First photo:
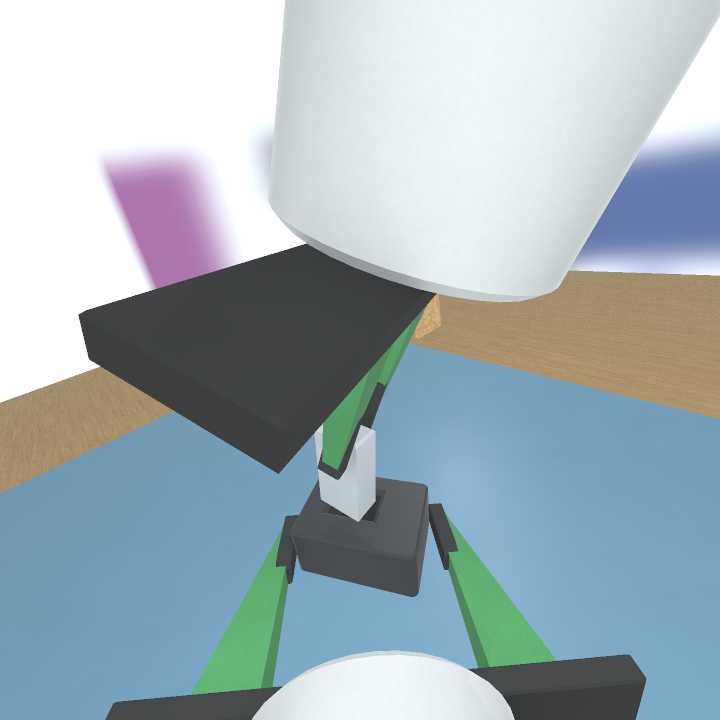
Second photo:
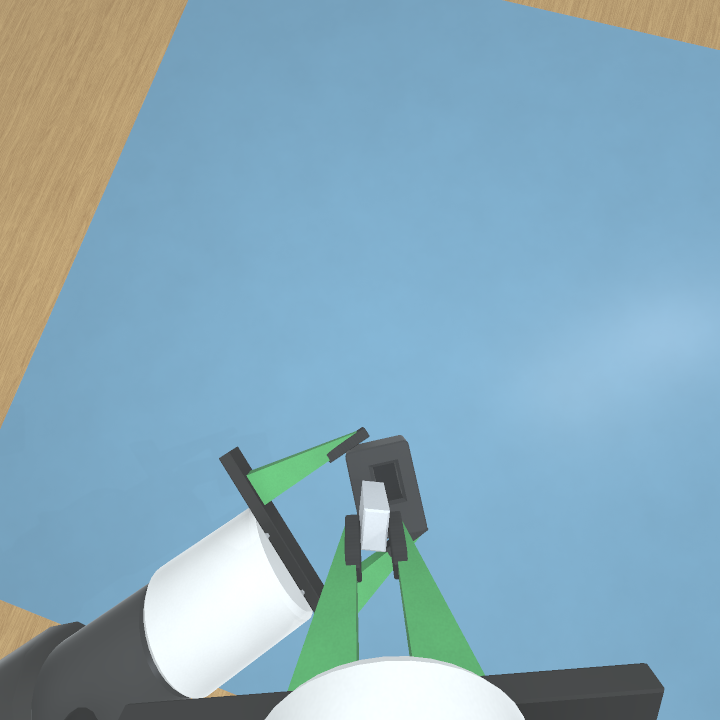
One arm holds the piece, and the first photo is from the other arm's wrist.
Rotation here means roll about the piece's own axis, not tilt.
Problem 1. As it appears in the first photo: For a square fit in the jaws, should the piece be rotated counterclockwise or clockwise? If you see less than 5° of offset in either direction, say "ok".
Counterclockwise
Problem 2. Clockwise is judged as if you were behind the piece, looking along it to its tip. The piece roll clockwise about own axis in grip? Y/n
Yes
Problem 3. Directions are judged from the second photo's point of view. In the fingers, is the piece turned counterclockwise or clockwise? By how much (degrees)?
10.5° clockwise
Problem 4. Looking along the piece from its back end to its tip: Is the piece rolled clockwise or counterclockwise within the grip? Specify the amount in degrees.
10.5° clockwise
